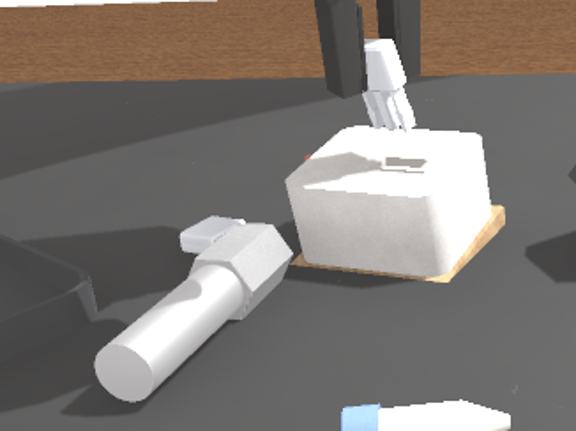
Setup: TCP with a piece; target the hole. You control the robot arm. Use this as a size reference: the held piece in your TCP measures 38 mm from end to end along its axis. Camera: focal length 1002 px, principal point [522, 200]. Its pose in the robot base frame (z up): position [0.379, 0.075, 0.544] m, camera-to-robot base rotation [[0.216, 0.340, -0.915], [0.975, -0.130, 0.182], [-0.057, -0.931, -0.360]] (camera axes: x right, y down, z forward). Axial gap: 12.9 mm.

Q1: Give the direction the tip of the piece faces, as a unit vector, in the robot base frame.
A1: [-0.13, 0.23, -0.97]

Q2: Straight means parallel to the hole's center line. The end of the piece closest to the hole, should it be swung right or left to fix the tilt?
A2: It should be swung left.

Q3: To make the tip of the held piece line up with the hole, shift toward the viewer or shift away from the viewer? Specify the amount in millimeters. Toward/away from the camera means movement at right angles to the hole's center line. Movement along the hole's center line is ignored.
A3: 7 mm toward

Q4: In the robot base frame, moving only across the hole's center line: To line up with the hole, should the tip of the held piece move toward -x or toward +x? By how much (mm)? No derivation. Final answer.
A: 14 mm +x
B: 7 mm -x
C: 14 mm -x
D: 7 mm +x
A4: D

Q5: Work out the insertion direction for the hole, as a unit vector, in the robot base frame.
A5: [-0.12, 0.08, -0.99]

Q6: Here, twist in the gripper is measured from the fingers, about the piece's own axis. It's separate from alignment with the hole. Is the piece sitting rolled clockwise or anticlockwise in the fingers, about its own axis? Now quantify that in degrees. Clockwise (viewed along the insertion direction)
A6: 17° anticlockwise

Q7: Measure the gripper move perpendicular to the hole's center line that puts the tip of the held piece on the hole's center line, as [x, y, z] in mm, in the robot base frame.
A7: [7.1, 0.1, -0.8]

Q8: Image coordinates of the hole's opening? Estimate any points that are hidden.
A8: [402, 162]

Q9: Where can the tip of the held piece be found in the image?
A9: [395, 127]

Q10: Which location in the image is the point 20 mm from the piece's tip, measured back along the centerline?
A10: [379, 83]

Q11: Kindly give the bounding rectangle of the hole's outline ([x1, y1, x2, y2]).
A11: [376, 156, 428, 168]

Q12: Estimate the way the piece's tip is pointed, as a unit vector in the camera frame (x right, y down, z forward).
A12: [0.25, 0.83, 0.50]

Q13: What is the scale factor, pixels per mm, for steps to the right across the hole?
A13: 2.5

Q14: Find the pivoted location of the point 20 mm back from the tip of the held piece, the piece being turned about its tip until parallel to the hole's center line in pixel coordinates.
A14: [387, 81]

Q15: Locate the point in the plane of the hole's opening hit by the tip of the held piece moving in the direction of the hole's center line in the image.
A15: [400, 155]
